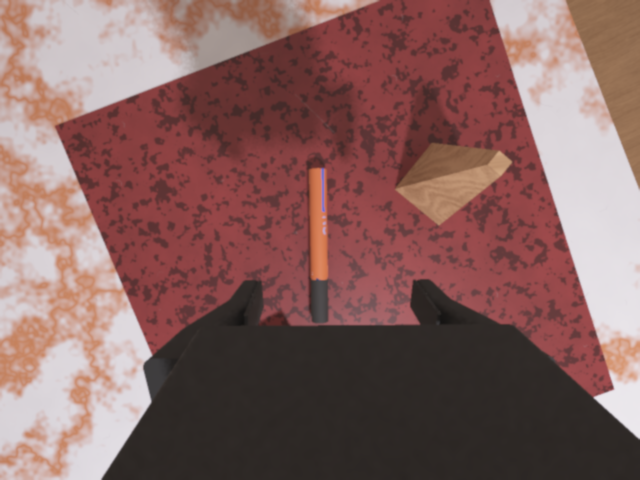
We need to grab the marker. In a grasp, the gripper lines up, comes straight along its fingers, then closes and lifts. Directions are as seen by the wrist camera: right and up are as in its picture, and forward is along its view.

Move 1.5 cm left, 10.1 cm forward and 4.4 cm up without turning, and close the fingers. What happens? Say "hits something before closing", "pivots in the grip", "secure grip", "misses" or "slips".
misses

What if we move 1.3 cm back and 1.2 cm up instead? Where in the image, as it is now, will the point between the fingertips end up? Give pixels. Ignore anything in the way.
(338, 273)

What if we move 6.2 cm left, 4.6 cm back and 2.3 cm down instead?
(166, 385)

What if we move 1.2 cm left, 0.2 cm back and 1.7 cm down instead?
(313, 328)

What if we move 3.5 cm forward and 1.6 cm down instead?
(333, 308)
